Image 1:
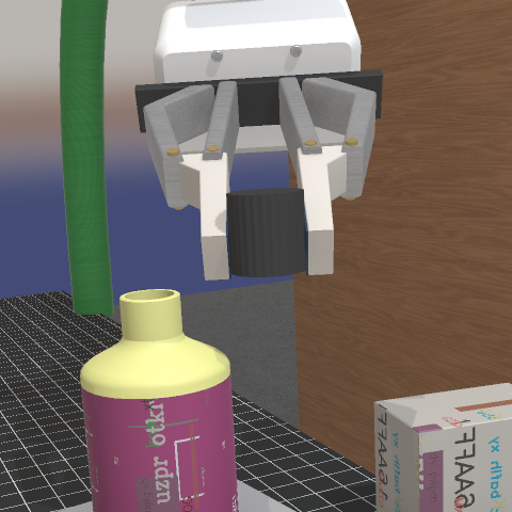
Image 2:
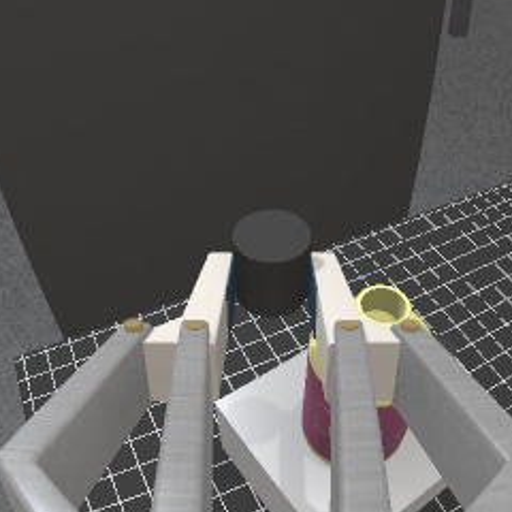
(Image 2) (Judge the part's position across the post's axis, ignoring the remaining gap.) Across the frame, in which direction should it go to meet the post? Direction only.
right

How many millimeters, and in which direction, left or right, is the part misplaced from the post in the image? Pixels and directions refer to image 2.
40 mm, left

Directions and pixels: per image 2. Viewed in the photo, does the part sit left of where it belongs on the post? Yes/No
Yes
